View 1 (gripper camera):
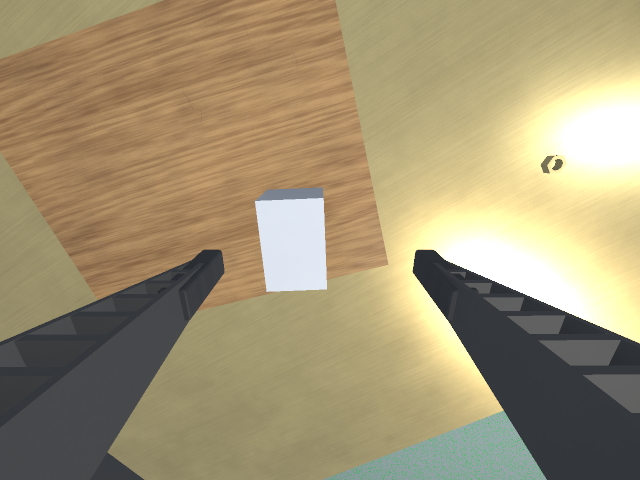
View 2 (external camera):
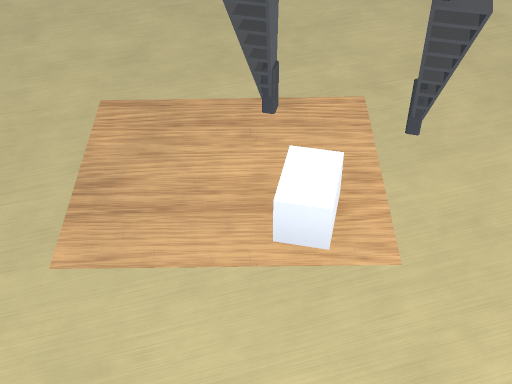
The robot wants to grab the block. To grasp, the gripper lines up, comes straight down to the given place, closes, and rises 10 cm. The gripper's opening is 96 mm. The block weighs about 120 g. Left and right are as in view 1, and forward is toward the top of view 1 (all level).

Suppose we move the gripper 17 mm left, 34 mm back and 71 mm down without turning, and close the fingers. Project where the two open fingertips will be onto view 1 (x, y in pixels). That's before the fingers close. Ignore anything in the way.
(237, 262) and (357, 262)

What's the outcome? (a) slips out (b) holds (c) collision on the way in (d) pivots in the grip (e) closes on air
b

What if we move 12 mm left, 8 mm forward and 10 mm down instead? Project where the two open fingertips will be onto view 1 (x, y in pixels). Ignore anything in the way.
(206, 240) and (387, 240)

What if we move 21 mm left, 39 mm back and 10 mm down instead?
(203, 314) and (365, 313)

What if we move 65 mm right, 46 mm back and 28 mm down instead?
(343, 306) and (487, 306)

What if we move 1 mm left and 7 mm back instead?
(223, 274) and (410, 274)

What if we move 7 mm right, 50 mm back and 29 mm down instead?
(258, 311) and (399, 310)

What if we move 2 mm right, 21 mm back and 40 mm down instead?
(251, 265) and (393, 265)

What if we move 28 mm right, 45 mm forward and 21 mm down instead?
(280, 166) and (464, 167)

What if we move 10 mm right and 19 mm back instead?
(247, 294) and (428, 293)
